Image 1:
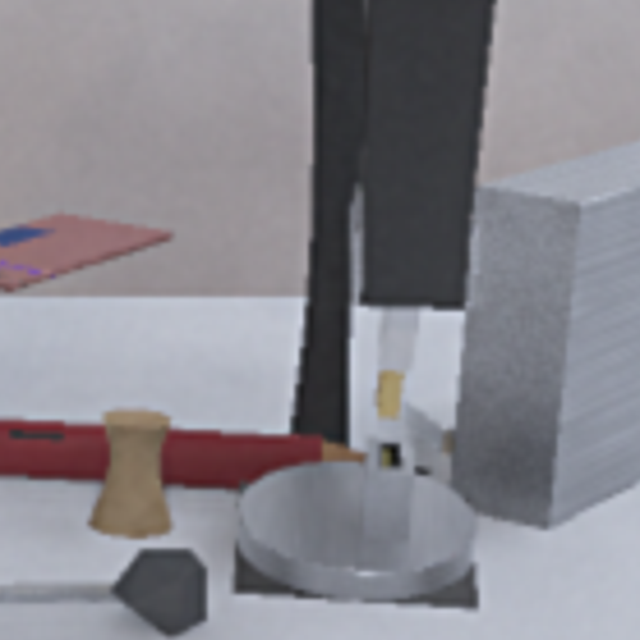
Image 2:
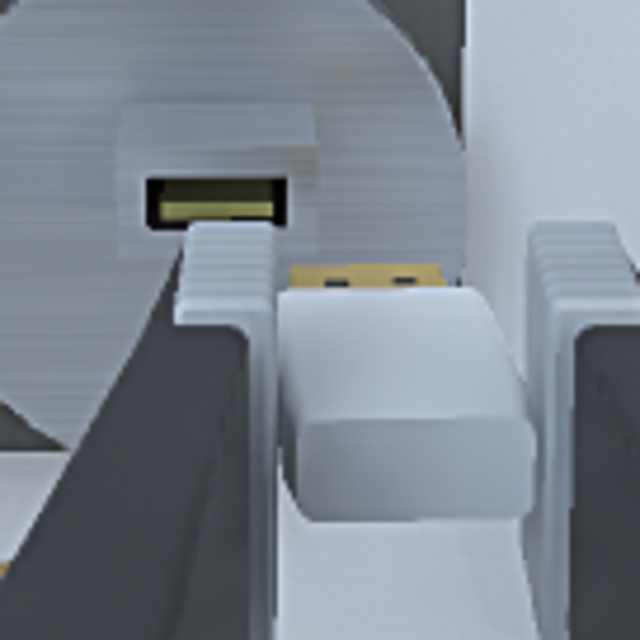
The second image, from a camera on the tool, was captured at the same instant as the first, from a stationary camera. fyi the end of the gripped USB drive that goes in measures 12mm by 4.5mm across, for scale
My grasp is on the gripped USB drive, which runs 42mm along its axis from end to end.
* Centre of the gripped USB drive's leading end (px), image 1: (386, 406)
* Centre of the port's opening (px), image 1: (390, 456)
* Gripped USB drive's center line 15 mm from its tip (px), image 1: (396, 342)
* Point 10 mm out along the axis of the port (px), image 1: (394, 414)
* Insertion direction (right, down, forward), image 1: [-0.06, 0.90, 0.43]
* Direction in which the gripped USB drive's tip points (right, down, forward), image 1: [-0.10, 0.88, 0.46]
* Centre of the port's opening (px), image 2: (216, 202)
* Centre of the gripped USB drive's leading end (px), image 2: (364, 290)
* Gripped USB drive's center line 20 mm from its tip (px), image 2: (386, 365)
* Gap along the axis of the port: 17.5 mm
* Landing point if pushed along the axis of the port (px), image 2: (355, 228)
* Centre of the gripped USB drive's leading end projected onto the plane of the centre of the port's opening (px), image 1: (380, 480)
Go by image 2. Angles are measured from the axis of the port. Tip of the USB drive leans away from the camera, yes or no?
Yes
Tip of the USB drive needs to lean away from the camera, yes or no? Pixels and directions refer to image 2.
No
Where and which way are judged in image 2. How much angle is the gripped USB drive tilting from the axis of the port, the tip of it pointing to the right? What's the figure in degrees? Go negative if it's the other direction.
-2
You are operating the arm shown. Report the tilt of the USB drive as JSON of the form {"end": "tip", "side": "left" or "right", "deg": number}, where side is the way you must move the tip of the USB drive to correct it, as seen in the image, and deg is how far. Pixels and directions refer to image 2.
{"end": "tip", "side": "right", "deg": 2}
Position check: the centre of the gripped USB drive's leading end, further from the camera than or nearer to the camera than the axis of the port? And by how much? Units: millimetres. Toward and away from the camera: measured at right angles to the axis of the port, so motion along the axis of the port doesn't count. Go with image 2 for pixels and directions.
3.0 mm further
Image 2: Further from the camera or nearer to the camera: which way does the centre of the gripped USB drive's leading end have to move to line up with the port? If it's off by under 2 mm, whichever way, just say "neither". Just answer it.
Nearer
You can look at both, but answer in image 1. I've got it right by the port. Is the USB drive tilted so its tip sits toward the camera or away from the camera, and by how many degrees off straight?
Tip away from the camera, 2°
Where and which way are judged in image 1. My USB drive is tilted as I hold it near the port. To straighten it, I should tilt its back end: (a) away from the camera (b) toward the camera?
a
